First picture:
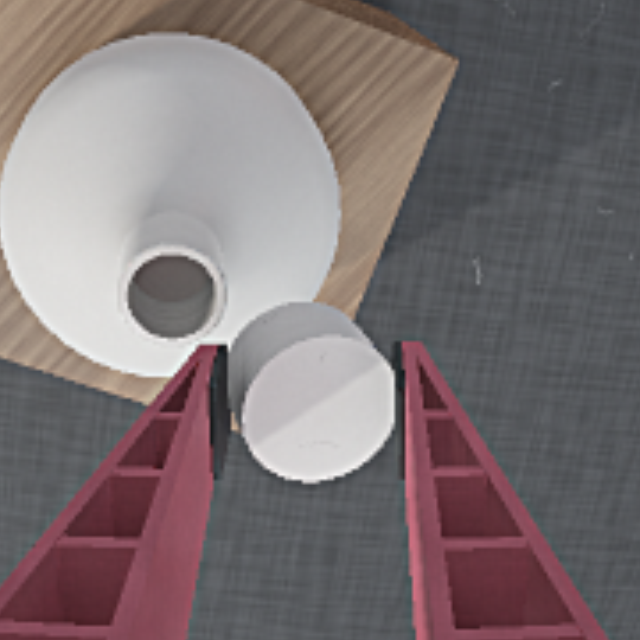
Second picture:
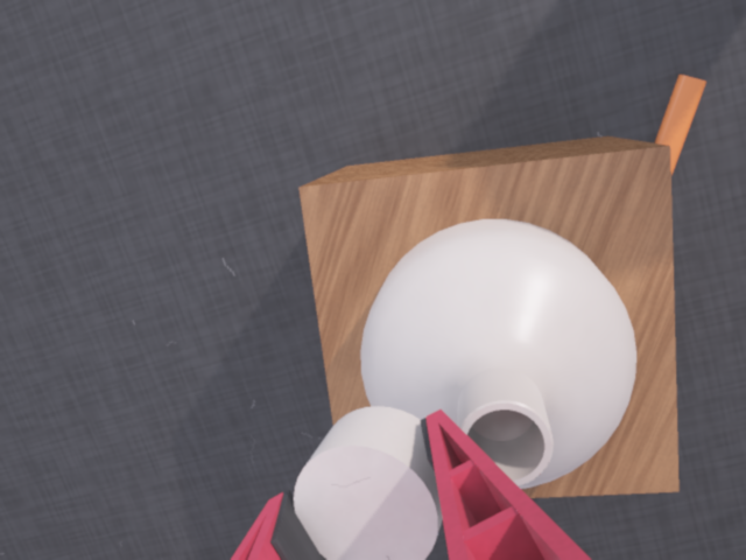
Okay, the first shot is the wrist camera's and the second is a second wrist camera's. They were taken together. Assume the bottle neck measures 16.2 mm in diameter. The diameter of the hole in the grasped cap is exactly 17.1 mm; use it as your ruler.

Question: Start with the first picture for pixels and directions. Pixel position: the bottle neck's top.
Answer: [172, 296]

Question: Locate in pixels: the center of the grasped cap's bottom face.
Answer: [296, 371]

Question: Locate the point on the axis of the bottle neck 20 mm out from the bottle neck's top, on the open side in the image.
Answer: [174, 350]

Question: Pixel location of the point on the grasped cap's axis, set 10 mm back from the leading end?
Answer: [316, 401]

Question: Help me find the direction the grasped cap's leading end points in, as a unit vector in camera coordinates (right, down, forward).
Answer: [-0.30, -0.24, 0.92]

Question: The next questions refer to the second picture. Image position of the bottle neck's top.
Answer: [504, 445]

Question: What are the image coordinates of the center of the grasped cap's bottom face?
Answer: [386, 467]

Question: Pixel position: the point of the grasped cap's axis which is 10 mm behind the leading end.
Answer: [369, 502]

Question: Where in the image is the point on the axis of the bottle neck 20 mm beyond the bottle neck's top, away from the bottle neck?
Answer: [512, 510]

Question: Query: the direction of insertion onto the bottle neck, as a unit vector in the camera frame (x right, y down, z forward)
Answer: [0.12, -0.24, 0.96]

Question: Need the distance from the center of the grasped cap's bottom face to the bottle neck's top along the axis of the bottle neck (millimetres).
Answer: 8.9 mm

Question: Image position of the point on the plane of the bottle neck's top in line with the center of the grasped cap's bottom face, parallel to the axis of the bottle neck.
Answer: [392, 441]

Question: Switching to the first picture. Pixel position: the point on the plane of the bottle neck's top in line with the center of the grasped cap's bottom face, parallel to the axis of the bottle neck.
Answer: [289, 346]

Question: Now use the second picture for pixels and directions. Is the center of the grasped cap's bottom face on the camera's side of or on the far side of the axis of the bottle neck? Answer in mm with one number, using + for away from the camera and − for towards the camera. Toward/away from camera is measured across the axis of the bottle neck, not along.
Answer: 0.9

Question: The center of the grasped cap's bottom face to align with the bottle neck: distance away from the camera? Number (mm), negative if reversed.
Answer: -0.9

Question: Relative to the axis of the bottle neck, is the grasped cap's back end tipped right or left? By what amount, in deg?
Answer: Left, 9°

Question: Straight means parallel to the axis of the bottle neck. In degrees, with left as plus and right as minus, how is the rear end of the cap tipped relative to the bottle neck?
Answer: +9°

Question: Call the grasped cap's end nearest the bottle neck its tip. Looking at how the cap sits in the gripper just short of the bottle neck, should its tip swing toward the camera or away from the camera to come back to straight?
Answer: Its tip should swing 3° away from the camera.

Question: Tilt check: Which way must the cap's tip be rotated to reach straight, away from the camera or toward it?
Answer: The tip must be rotated 3° away from the camera.

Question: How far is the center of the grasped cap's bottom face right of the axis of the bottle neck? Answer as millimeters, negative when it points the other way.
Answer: -19.1

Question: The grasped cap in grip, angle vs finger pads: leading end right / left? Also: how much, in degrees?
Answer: Right, 18°
